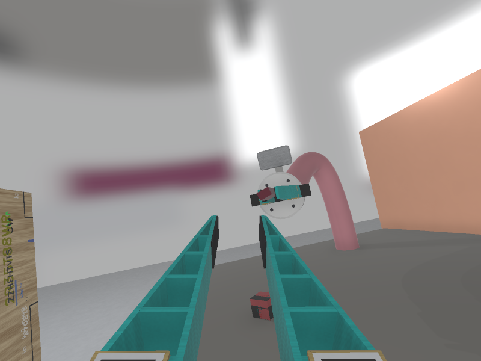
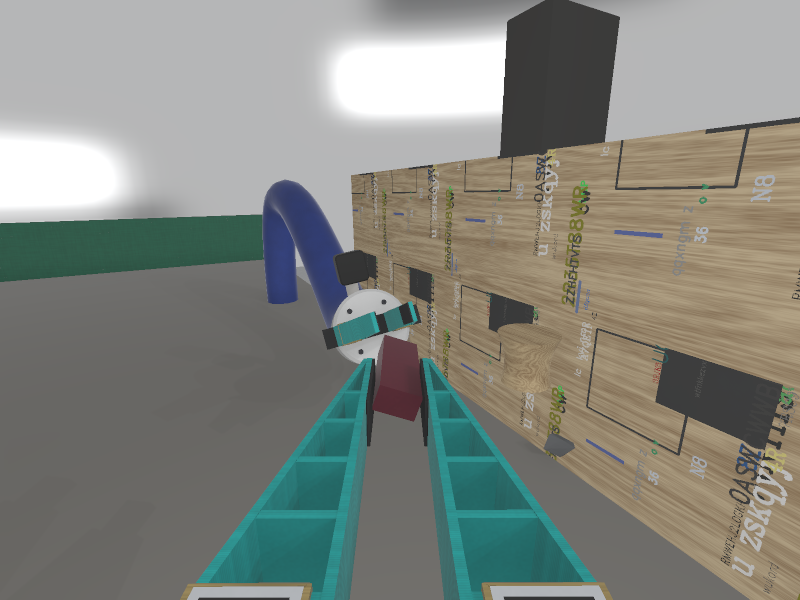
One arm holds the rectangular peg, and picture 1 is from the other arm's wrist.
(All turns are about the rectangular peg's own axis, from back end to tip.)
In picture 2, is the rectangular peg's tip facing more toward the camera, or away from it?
Away

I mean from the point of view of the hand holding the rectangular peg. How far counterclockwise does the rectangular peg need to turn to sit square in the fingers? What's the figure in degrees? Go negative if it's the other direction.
+18
